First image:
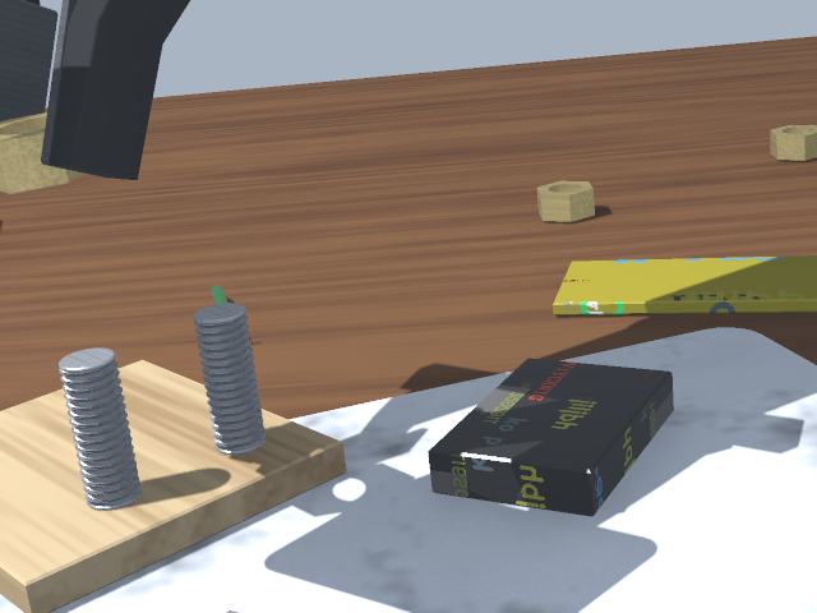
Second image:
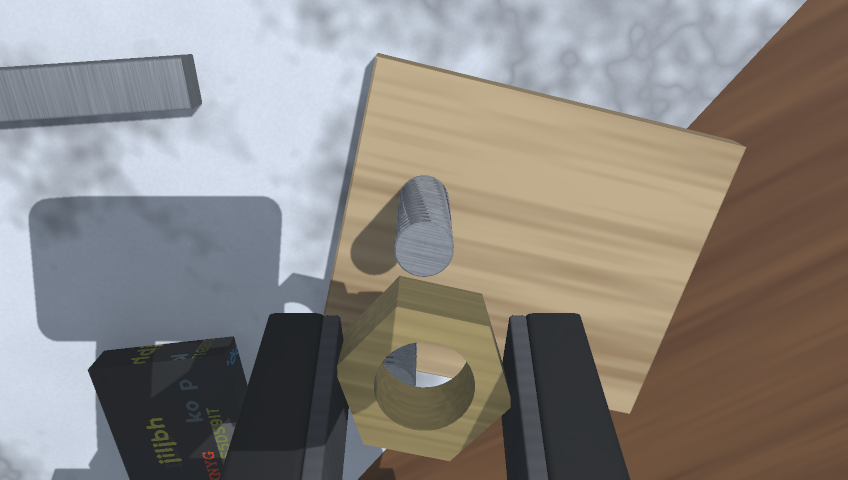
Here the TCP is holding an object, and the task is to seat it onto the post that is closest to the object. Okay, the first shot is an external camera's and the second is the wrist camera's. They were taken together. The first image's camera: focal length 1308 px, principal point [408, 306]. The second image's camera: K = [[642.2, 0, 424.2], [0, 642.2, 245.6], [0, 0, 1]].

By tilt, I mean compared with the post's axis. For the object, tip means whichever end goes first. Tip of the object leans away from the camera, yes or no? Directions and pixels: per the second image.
Yes
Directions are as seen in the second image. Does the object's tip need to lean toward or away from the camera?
It needs to lean toward the camera.
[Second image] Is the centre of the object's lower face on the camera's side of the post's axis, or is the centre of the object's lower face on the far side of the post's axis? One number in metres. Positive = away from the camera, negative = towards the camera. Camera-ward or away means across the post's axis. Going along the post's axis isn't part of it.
-0.0020
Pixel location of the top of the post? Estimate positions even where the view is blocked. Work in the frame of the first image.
[86, 357]
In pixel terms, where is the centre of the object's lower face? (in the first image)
[42, 176]
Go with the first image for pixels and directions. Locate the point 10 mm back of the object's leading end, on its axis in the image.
[29, 126]
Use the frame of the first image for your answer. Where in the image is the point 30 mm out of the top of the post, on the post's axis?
[58, 216]
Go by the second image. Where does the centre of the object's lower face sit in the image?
[424, 347]
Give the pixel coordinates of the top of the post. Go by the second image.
[424, 250]
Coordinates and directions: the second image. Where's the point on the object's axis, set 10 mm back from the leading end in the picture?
[424, 386]
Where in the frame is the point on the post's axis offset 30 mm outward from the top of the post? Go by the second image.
[423, 328]
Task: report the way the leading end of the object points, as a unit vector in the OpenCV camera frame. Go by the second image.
[0.00, -0.32, 0.95]
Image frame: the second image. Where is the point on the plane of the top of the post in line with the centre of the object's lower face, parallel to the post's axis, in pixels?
[424, 241]
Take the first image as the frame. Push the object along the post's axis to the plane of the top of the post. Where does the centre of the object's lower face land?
[79, 361]
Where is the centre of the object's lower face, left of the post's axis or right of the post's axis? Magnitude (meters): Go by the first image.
0.0016 m left
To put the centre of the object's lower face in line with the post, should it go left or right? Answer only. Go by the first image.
Right
